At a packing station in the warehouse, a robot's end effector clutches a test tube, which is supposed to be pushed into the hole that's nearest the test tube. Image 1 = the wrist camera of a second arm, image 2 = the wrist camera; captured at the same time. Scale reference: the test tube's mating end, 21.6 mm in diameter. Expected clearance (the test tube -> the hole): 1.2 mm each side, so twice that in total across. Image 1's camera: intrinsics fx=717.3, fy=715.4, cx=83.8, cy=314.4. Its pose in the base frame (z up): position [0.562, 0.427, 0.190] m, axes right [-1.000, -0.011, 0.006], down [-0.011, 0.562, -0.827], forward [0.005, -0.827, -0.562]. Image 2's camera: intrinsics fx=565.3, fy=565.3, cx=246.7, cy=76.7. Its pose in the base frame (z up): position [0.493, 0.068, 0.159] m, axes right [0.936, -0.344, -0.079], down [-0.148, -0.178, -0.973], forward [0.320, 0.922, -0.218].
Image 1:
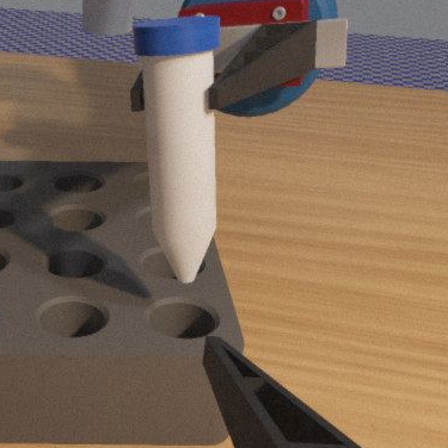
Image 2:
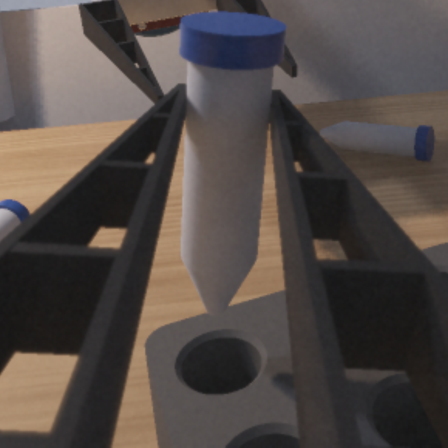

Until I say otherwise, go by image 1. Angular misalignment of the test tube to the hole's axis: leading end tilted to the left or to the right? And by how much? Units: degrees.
right, 7°

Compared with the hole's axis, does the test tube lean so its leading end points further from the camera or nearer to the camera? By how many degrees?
nearer, 7°

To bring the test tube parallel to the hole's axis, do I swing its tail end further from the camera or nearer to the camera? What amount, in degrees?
nearer, 7°
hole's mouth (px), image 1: [182, 316]
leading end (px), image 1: [186, 279]
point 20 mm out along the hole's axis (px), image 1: [187, 269]
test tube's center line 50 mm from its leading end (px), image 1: [180, 138]
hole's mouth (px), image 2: [221, 359]
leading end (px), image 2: [215, 309]
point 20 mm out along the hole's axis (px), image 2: [214, 299]
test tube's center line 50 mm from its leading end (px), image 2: [225, 153]
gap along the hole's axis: 16.3 mm
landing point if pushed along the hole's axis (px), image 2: [220, 358]
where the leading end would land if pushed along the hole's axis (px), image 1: [182, 317]

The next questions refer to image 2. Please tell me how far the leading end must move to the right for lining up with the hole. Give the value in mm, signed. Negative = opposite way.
0.1
